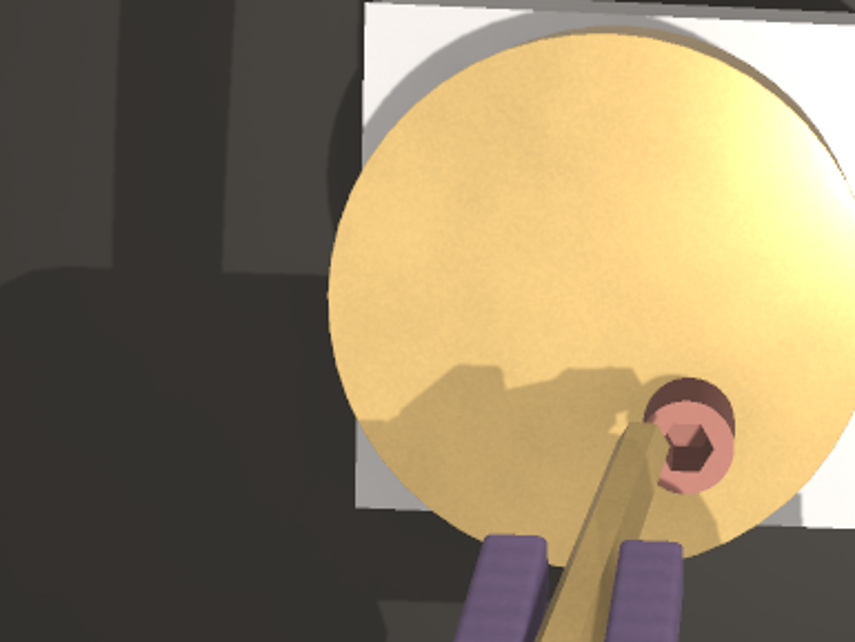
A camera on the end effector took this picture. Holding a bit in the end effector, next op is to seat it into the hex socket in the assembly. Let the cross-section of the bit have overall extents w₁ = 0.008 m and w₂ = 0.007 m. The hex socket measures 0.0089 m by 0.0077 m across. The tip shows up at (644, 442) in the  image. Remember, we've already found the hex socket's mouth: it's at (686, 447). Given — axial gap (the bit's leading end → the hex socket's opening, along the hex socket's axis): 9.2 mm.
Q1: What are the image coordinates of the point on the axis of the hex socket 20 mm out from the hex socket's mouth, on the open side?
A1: (679, 505)
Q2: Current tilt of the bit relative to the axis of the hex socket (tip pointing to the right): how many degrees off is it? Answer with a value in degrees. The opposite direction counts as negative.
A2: +6
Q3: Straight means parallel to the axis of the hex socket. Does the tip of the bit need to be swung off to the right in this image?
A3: No.
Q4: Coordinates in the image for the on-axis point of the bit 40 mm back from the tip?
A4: (575, 625)
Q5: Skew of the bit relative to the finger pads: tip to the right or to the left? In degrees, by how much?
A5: Right, 5°
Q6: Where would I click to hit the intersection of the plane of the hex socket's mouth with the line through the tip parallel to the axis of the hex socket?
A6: (648, 418)
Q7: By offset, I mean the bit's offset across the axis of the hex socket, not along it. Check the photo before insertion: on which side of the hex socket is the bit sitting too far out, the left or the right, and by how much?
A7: The left, 6.5 mm
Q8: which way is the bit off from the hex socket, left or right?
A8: left
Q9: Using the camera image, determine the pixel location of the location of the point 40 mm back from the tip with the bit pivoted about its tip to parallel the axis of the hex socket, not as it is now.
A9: (615, 580)
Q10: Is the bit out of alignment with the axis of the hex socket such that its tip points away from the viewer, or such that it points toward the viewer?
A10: Toward
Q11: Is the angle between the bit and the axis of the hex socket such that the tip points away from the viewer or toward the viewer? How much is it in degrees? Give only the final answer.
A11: Toward, 9°
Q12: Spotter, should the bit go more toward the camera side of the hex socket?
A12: No
